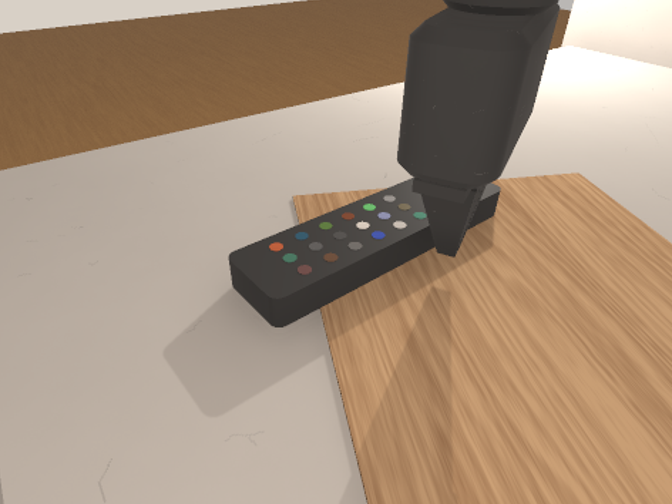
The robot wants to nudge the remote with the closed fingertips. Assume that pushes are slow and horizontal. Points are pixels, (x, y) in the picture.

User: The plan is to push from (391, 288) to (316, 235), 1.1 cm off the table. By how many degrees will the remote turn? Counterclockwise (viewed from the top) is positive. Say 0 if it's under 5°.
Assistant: -28
